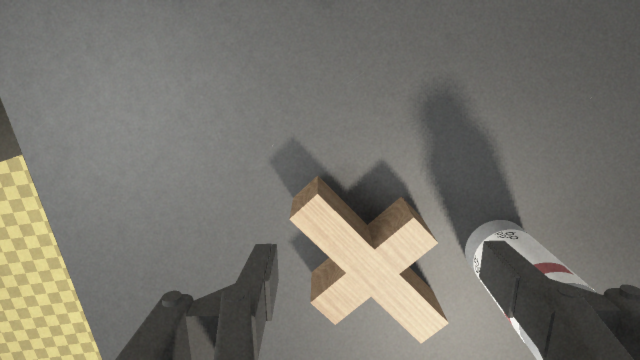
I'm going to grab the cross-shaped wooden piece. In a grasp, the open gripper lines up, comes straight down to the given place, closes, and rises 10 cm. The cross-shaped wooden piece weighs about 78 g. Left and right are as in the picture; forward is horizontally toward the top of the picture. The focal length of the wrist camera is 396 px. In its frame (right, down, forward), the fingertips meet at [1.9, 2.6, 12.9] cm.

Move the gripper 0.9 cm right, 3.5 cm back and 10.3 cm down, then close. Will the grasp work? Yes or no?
No

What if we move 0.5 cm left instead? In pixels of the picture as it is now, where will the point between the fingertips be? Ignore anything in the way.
[362, 260]
